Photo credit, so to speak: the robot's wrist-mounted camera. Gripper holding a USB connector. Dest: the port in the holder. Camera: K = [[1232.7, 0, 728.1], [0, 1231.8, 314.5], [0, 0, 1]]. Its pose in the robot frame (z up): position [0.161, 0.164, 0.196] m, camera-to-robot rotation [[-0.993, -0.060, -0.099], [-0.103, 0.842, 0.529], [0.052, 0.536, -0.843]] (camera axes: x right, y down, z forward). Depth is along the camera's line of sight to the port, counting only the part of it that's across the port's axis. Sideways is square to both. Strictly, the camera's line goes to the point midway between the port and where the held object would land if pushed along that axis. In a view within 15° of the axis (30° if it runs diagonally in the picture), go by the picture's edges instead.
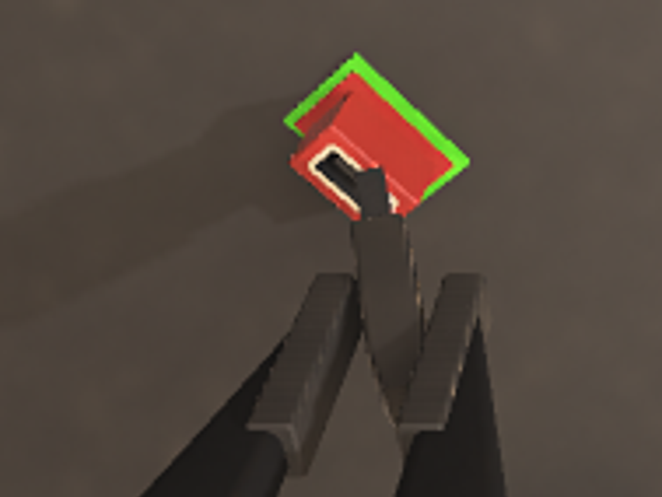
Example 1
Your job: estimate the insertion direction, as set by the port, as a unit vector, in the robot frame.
[-0.06, -0.06, -1.00]

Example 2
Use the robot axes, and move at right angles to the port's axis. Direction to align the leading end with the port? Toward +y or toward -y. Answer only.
+y

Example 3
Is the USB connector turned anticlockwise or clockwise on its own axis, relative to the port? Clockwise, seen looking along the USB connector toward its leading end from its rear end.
Clockwise

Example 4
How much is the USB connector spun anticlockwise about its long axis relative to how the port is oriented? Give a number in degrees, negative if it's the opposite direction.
-40

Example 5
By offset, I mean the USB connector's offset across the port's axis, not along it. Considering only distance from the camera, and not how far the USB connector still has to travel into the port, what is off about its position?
It is too close to the camera

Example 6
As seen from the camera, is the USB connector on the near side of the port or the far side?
near

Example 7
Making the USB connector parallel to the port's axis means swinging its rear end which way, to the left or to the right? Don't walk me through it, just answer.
Left

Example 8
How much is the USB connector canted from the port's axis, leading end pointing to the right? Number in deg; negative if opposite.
-21

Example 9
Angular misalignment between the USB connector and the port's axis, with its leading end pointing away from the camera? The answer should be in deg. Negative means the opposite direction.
0

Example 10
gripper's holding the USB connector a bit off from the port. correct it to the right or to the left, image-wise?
to the left

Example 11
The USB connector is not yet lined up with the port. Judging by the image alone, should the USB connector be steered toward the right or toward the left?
Toward the left

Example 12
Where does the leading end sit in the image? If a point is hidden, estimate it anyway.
[375, 197]

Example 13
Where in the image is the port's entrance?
[353, 184]

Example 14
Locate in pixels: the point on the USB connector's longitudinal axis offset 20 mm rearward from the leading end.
[389, 285]

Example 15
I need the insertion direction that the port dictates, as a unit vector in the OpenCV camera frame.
[0.02, -0.58, 0.81]

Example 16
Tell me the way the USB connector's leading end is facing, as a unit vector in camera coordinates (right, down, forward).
[-0.29, -0.71, 0.65]

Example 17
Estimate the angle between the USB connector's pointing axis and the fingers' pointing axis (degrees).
20

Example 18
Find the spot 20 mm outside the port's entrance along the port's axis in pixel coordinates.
[317, 252]

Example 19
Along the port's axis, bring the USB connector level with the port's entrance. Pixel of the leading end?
[384, 178]
